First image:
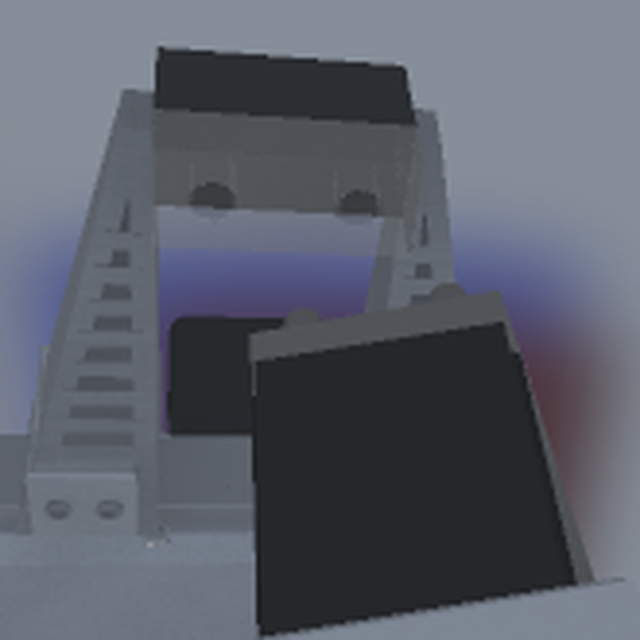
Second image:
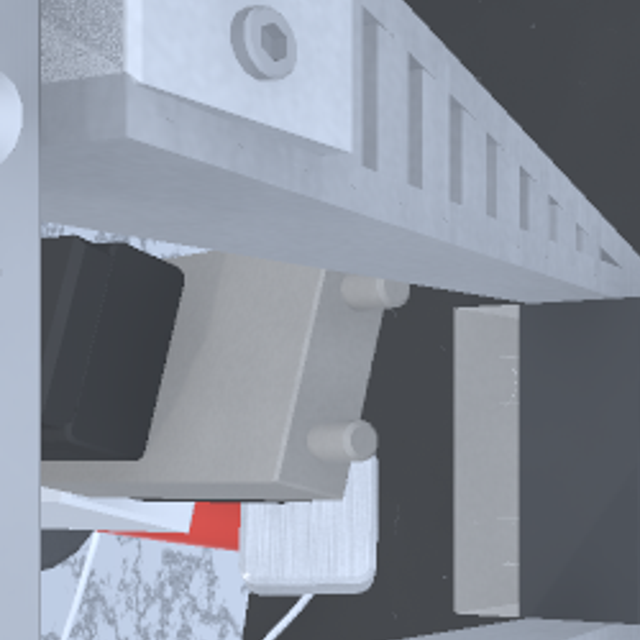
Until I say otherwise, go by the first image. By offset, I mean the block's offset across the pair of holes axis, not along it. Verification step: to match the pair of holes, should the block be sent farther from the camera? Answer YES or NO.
NO
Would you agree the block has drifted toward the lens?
No
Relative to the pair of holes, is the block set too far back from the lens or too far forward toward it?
Too far back from the lens, 8.8 mm.
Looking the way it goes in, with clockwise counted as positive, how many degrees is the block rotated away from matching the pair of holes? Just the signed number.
-14
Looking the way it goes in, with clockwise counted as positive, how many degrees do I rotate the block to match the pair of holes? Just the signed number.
+14
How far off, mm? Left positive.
-10.0 mm
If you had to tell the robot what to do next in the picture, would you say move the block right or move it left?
I'd say move it left.
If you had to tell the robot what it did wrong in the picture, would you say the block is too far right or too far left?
I'd say it's too far right.
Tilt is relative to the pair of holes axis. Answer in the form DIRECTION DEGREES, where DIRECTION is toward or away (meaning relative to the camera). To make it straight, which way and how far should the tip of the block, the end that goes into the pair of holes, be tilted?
toward 9
